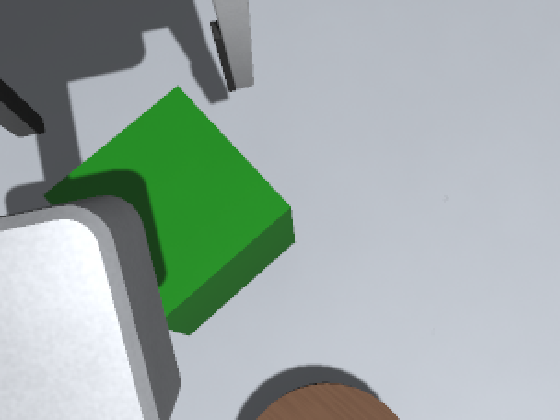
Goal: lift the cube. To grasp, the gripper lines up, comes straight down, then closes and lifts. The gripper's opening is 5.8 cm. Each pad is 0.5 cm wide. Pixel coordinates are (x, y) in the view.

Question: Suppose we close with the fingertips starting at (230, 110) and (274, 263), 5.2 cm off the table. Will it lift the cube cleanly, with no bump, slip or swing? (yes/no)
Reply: no
